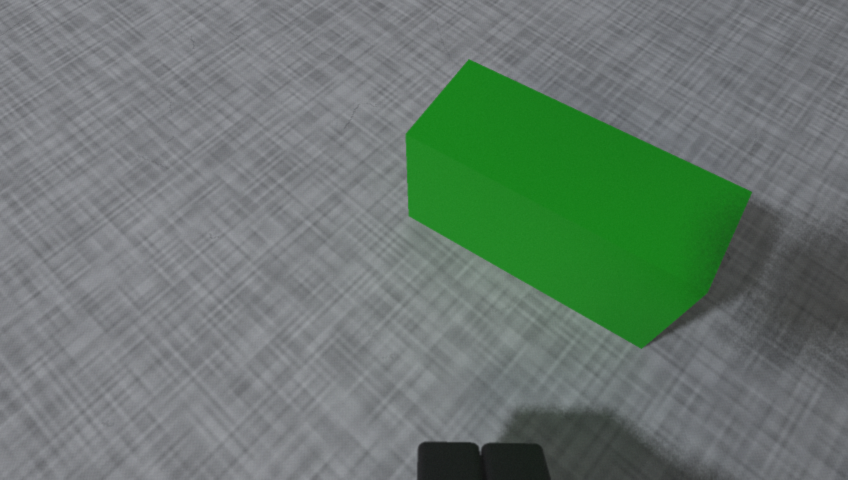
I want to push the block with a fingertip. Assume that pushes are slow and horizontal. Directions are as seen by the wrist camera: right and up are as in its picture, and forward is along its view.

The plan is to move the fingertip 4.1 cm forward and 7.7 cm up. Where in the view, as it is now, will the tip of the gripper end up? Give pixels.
(464, 93)

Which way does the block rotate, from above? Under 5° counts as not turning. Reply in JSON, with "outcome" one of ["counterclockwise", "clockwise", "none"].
{"outcome": "clockwise"}

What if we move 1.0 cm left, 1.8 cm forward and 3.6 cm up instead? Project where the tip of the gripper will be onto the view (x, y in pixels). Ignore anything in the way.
(423, 259)

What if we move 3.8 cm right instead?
(694, 468)
